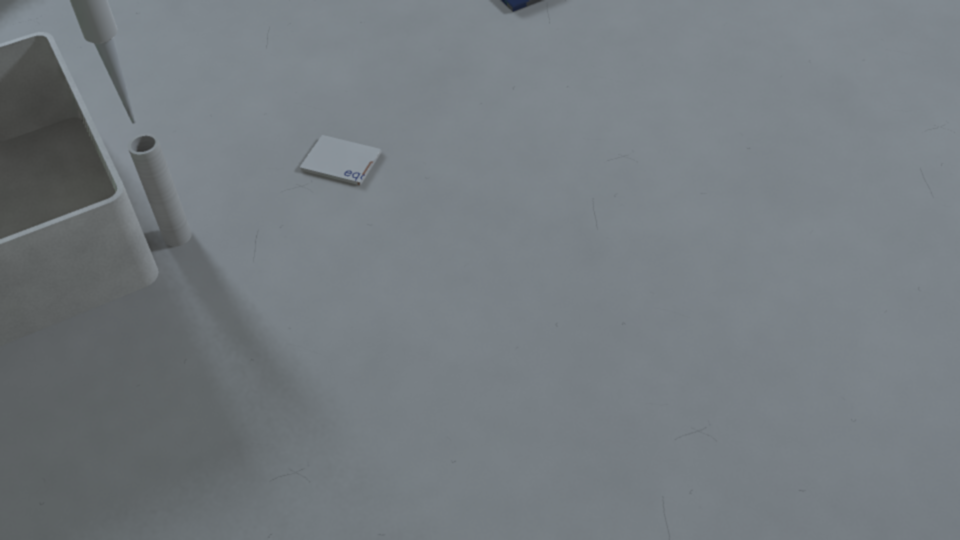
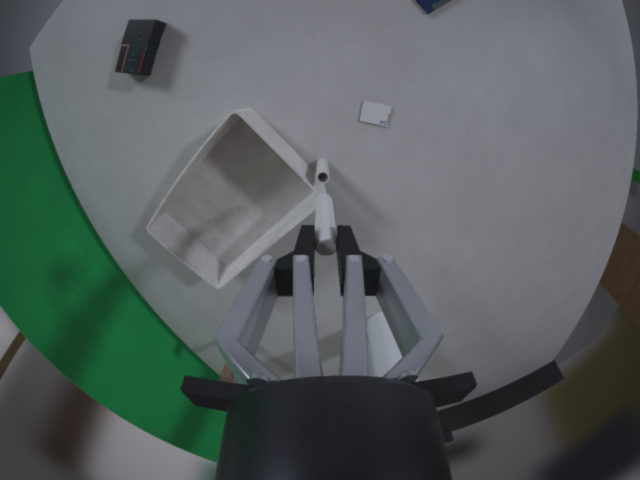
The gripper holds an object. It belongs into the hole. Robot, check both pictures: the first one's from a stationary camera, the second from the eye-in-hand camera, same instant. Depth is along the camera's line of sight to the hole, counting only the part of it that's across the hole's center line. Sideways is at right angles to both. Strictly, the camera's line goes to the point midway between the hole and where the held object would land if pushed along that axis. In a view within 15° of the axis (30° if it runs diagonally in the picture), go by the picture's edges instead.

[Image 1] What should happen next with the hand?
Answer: It's lined up and straight, so slide it straight in.
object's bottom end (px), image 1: [133, 122]
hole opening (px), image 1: [143, 143]
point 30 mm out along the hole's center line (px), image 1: [121, 87]
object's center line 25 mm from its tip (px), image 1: [115, 73]
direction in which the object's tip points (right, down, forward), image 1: [0.03, 0.65, 0.76]
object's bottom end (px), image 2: [322, 182]
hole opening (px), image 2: [322, 177]
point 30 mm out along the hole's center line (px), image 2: [323, 188]
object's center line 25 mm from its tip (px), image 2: [323, 192]
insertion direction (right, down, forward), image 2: [0.00, -0.53, 0.85]
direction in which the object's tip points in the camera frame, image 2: [-0.01, -0.53, 0.85]
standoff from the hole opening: 1.24 cm
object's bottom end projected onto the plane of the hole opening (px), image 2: [322, 178]
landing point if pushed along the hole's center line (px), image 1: [142, 145]

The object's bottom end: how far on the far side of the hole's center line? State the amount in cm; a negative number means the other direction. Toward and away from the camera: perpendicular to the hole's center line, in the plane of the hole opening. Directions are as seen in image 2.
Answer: 0.08
